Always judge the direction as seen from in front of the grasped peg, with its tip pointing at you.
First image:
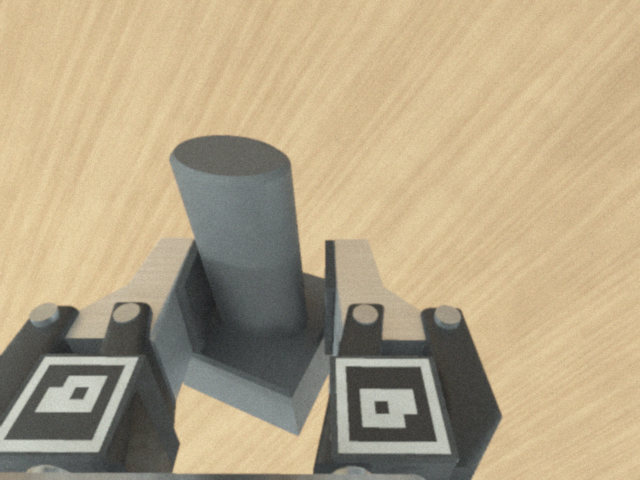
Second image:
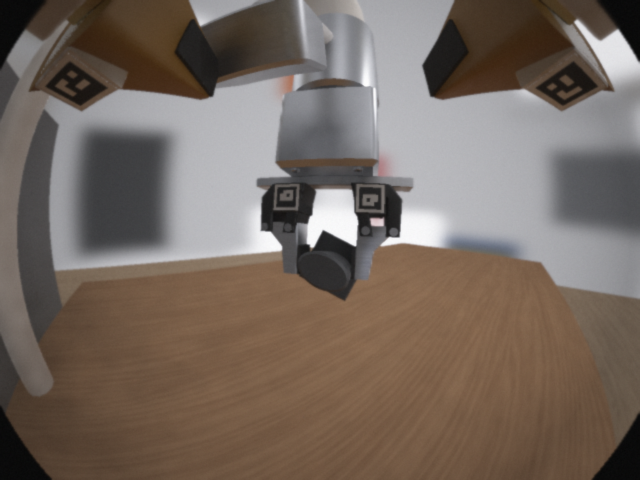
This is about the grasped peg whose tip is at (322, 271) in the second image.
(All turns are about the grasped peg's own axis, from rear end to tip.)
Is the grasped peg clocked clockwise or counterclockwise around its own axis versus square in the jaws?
clockwise
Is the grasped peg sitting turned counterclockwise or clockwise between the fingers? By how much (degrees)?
clockwise, 24°
